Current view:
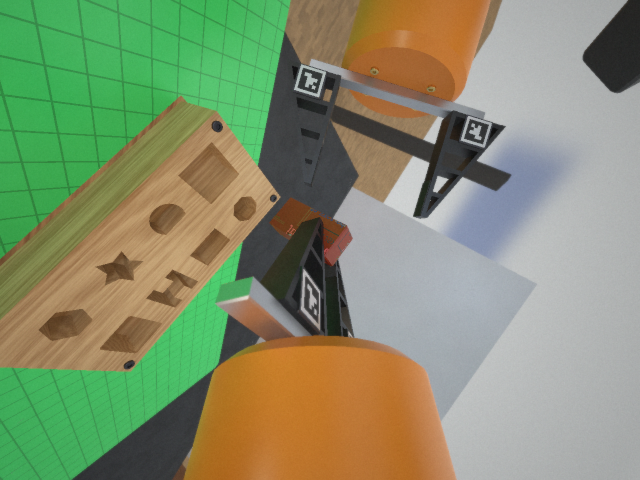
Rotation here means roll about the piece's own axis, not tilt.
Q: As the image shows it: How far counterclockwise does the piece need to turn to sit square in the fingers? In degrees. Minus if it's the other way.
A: -8

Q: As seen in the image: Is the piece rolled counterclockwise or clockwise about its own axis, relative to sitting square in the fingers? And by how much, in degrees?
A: counterclockwise, 8°

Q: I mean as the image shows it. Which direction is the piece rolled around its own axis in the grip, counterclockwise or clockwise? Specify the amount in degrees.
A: counterclockwise, 8°
